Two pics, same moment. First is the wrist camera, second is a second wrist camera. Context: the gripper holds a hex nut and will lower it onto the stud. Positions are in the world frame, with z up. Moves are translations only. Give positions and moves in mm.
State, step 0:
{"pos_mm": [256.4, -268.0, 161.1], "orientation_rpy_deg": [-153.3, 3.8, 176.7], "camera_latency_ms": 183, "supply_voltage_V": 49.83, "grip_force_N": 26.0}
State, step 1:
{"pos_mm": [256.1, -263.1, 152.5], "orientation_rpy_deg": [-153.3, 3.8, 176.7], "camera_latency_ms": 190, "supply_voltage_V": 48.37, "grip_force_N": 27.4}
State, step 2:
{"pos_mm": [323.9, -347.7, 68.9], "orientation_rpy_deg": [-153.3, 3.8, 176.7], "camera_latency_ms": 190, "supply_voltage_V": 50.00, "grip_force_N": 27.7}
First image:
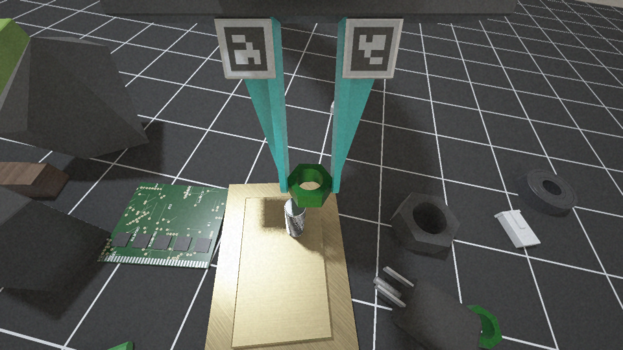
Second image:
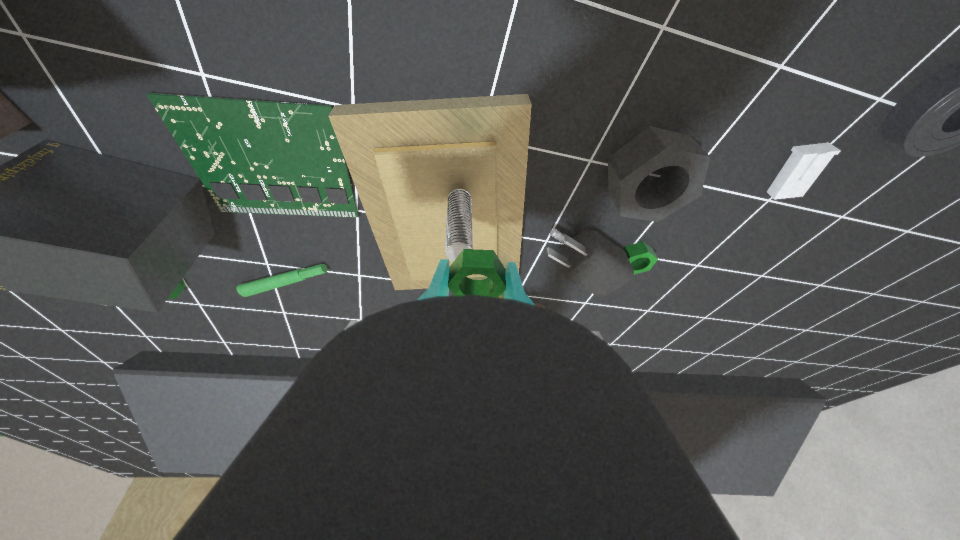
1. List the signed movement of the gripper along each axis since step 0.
[67.5, -79.7, -92.2]

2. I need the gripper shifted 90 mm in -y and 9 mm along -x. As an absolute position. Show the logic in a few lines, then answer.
Now at [323.9, -347.7, 68.9]
Move by [-9.0, -90.0, 0.0]
x: 323.9 - 9.0 = 314.9
y: -347.7 - 90.0 = -437.7
z: 68.9 + 0.0 = 68.9
Final answer: [314.9, -437.7, 68.9]

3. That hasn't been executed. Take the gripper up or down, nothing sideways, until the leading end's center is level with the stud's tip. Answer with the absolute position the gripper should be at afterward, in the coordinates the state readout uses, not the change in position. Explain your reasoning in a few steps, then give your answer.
Now at [323.9, -347.7, 68.9]
Move by [0.0, 0.0, -11.4]
x: 323.9 + 0.0 = 323.9
y: -347.7 + 0.0 = -347.7
z: 68.9 - 11.4 = 57.5
Final answer: [323.9, -347.7, 57.5]
